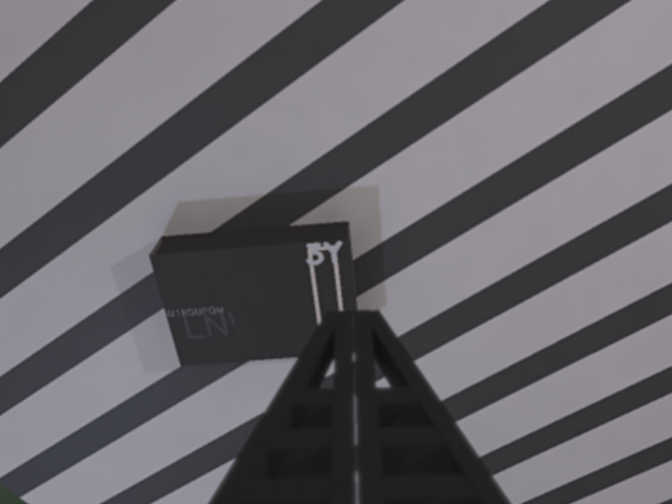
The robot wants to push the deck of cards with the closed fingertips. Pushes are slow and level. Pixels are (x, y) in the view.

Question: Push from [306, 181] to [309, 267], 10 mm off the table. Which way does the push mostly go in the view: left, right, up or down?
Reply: down

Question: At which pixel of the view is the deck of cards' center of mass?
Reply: [262, 295]

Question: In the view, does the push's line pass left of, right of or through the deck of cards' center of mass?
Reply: Right of it

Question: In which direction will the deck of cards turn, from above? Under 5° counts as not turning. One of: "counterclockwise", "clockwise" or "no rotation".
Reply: clockwise
